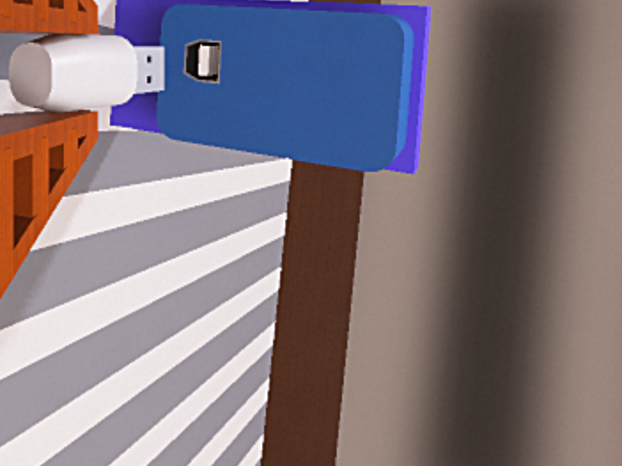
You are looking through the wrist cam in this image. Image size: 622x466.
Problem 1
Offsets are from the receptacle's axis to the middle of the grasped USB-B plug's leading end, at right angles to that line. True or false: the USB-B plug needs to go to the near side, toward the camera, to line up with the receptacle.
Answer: True
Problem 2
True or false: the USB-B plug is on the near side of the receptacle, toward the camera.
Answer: False
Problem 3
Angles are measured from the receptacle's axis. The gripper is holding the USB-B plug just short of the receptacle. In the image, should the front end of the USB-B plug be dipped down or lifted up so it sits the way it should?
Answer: up
